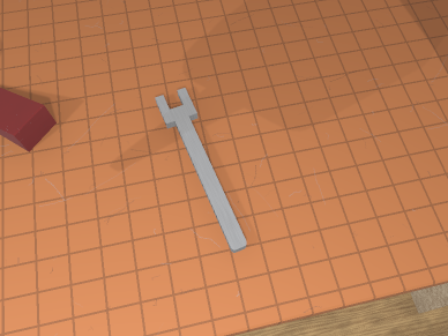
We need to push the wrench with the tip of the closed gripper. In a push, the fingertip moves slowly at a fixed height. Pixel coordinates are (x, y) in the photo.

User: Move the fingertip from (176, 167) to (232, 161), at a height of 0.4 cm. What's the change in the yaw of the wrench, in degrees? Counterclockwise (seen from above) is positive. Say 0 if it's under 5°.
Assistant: 23
